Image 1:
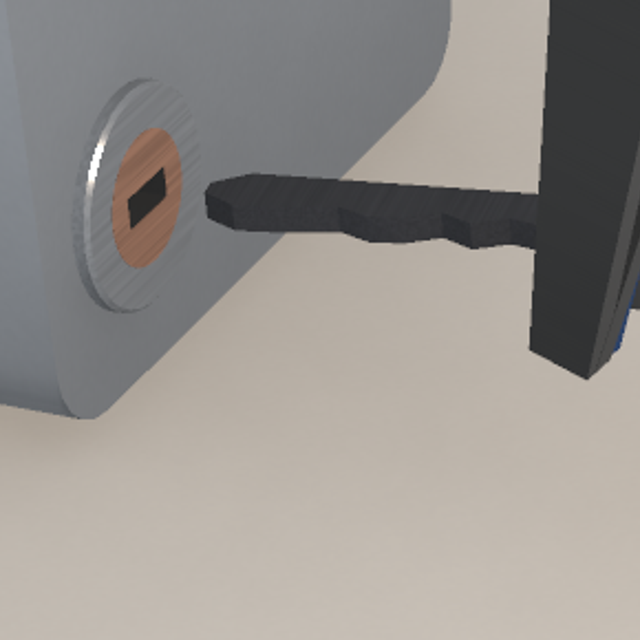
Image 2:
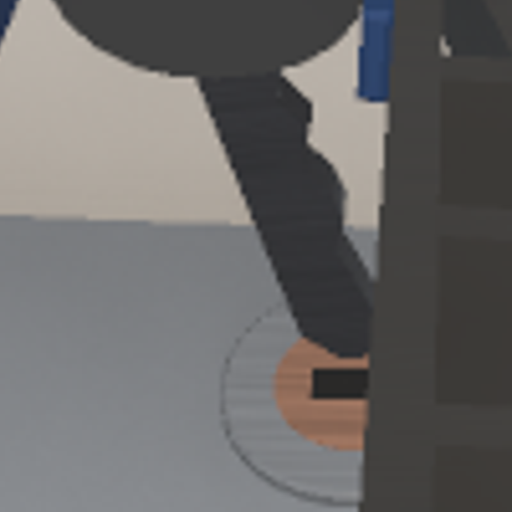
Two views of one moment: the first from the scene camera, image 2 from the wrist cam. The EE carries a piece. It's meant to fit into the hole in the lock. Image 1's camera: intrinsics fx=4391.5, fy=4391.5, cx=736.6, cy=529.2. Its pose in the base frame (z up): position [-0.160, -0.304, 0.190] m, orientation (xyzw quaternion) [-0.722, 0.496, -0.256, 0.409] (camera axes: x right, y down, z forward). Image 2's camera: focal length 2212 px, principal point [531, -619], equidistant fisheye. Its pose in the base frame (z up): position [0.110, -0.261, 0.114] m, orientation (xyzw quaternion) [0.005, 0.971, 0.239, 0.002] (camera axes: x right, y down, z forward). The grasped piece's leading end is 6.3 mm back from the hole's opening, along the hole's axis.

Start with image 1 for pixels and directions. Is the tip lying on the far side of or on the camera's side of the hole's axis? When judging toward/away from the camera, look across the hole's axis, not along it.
camera's side
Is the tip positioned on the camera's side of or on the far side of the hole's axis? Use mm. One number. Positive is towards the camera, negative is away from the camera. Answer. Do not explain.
0.8
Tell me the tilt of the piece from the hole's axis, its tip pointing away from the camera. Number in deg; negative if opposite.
-8
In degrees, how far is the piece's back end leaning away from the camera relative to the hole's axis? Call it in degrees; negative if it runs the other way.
8
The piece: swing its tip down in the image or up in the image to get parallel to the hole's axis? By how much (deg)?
5° up
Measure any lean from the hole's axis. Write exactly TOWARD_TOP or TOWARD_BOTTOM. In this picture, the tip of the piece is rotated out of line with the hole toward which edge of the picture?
TOWARD_BOTTOM
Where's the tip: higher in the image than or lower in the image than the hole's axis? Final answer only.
higher
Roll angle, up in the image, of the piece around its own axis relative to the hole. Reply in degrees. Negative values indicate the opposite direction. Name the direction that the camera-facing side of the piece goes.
0
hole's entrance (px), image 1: [147, 197]
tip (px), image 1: [209, 200]
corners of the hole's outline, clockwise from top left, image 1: [126, 199], [163, 165], [167, 195], [130, 230]
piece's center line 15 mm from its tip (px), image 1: [380, 212]
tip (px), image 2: [354, 344]
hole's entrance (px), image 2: [356, 384]
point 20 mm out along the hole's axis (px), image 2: [336, 208]
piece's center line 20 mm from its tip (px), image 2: [282, 159]
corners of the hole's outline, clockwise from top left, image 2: [313, 368], [401, 369], [400, 401], [310, 399]
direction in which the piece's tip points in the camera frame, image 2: [0.18, 0.87, 0.46]
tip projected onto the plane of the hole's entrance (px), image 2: [360, 395]
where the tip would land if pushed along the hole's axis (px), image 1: [143, 189]
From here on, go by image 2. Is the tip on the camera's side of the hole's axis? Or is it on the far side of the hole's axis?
camera's side
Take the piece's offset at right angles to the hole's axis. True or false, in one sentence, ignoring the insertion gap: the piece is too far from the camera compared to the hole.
False, it is not too far from the camera.
